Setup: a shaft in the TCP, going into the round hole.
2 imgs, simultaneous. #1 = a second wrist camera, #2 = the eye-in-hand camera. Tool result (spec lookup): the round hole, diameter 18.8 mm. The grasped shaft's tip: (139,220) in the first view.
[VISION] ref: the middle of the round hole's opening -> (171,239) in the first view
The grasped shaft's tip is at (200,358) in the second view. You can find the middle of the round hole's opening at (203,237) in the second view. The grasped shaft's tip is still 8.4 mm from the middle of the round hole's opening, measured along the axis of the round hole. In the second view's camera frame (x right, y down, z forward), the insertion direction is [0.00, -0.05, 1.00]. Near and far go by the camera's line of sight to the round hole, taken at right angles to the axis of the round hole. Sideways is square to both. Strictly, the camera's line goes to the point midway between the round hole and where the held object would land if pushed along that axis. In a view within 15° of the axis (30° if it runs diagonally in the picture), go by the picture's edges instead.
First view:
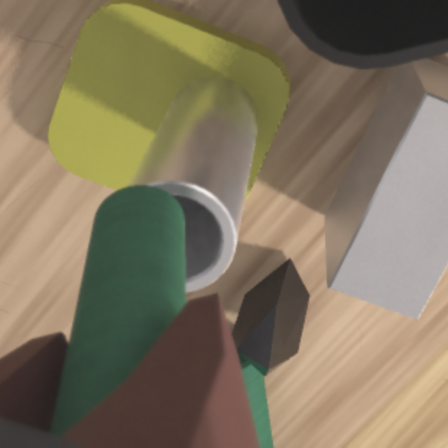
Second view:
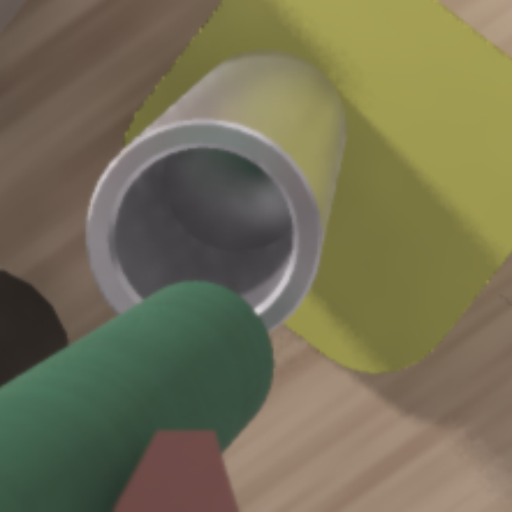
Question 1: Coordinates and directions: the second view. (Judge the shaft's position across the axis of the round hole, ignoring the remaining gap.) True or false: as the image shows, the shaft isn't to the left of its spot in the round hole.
True

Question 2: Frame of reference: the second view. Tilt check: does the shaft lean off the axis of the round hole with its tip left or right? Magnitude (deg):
11° right

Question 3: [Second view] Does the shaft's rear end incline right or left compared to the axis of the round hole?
left

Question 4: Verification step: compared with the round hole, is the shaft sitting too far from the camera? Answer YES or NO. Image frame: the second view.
YES

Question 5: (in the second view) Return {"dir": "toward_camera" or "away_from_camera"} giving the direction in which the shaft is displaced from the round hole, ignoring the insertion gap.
{"dir": "away_from_camera"}

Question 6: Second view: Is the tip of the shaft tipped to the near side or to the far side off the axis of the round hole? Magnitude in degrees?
1° to the far side
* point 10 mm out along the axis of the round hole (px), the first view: (161,270)
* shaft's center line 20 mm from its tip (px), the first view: (133,293)
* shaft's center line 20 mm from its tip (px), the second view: (124,422)
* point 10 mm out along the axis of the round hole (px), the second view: (187,265)
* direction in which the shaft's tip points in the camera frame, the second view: [0.16, 0.05, 0.99]
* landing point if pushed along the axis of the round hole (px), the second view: (213,329)
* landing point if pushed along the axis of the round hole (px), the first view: (150,197)
